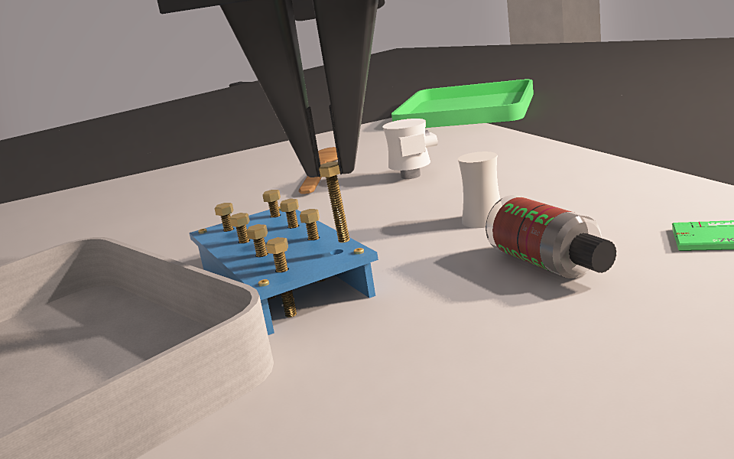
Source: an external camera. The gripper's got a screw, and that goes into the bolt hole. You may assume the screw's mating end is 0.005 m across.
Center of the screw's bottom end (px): [344, 240]
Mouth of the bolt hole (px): [336, 251]
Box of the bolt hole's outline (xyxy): [330, 249, 343, 254]
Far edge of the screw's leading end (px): [343, 238]
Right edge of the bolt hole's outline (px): [343, 250]
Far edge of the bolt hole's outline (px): [336, 249]
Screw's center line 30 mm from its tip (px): [330, 170]
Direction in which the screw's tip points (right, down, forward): [0.17, 0.93, 0.33]
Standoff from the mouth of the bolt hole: 5.0 mm
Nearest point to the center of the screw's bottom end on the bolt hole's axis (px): [334, 240]
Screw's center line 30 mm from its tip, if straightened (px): [332, 170]
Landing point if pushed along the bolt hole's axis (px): [346, 252]
